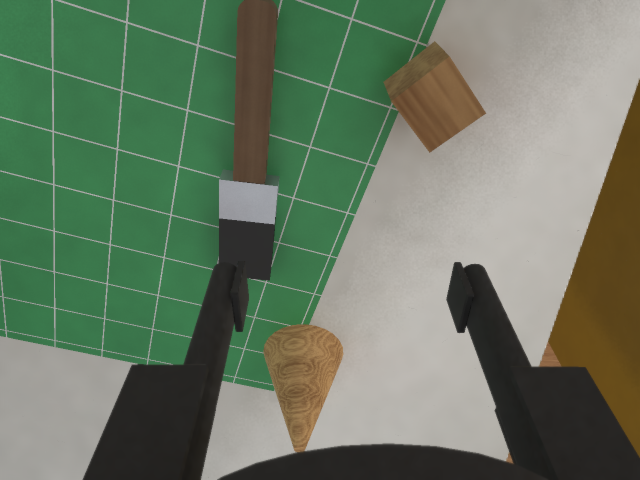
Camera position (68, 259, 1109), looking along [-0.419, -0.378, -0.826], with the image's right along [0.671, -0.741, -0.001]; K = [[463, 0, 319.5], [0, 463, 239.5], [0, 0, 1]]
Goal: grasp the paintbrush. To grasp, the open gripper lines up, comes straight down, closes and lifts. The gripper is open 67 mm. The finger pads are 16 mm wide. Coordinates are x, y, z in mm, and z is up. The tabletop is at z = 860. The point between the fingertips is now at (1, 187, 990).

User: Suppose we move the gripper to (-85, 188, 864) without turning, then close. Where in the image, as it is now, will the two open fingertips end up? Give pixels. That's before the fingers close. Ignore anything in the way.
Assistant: (189, 230) and (295, 231)

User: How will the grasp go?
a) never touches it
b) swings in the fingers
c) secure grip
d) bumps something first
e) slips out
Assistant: c
